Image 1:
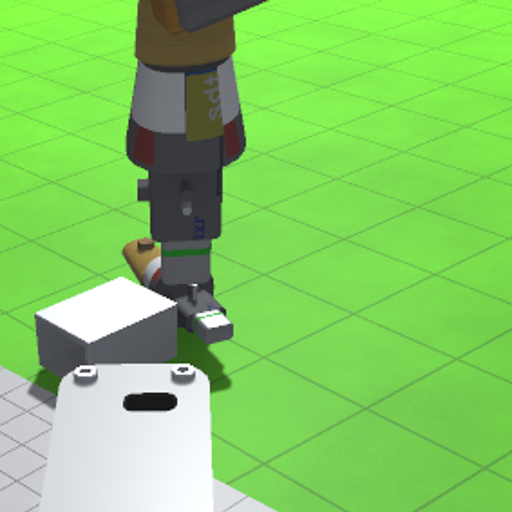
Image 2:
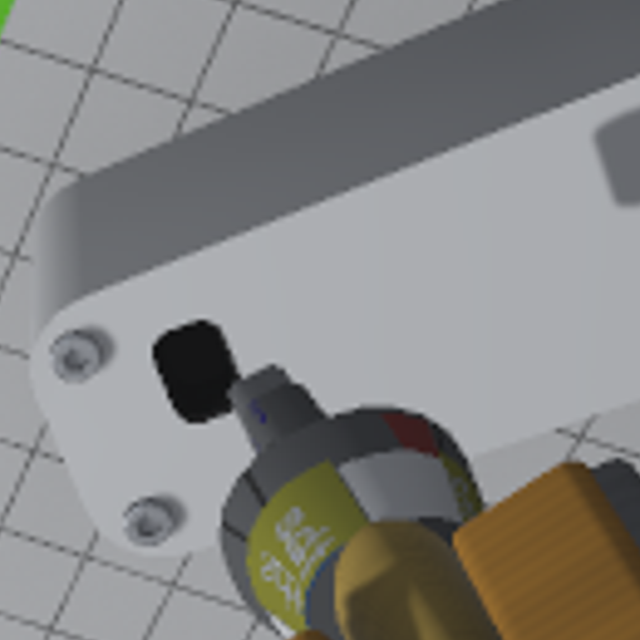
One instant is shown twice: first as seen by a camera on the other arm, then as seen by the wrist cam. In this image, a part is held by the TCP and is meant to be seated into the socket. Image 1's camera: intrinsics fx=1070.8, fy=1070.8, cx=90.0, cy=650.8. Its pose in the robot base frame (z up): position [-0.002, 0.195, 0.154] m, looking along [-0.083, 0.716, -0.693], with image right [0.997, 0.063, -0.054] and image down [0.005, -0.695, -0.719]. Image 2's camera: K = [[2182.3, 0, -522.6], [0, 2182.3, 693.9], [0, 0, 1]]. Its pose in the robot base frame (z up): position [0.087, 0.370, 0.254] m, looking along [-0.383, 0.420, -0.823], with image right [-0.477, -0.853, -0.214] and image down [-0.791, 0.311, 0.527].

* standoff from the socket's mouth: 30 mm
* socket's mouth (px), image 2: [198, 372]
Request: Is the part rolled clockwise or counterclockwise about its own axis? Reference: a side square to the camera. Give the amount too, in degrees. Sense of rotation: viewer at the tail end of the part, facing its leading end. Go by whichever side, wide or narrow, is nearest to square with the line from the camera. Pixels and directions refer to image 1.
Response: counterclockwise, 1.8°
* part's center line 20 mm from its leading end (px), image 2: [332, 502]
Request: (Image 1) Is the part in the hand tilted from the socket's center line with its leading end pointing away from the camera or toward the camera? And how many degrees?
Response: away, 9.6°
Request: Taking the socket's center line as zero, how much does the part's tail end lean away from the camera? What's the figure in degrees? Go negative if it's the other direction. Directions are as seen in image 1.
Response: -9.6
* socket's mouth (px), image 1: [150, 402]
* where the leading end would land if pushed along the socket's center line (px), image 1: [184, 420]
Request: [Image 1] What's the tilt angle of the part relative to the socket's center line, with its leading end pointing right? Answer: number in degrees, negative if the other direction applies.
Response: 0.8
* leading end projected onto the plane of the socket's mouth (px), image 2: [244, 285]
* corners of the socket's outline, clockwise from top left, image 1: [126, 394], [174, 393], [174, 409], [125, 410]
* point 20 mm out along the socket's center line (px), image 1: [148, 311]
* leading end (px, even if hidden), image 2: [269, 412]
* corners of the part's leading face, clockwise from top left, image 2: [225, 386], [278, 360], [313, 438], [260, 463]
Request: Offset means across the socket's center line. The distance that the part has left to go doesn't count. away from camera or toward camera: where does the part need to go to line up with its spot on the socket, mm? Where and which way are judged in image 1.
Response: away from camera, 7 mm
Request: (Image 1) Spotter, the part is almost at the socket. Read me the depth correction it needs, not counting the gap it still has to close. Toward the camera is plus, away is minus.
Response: -7 mm
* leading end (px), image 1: [185, 276]
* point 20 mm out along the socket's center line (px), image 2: [210, 457]
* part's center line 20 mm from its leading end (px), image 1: [185, 171]
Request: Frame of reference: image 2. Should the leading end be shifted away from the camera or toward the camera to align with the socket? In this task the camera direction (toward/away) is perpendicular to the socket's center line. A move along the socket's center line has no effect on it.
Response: away
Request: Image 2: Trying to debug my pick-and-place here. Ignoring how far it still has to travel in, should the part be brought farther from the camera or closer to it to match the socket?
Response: Farther
